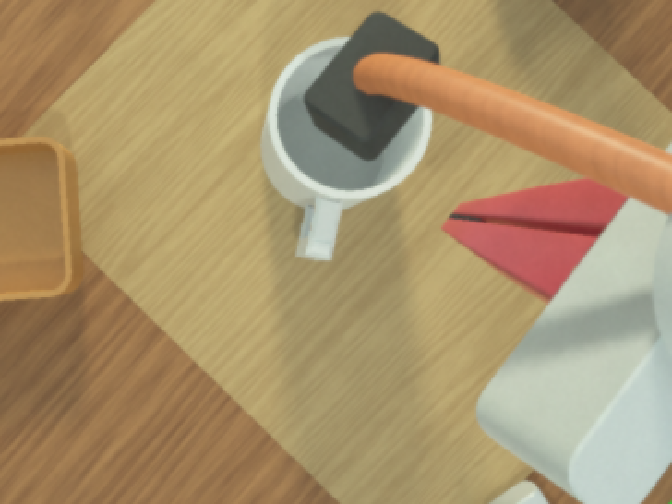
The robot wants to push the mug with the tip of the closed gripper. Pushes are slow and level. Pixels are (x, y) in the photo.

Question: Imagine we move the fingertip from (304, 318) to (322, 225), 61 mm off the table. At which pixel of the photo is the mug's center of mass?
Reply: (332, 147)

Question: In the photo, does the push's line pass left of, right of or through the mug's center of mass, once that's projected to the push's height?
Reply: Through it

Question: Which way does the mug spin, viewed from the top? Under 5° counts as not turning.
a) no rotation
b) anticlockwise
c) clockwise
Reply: a
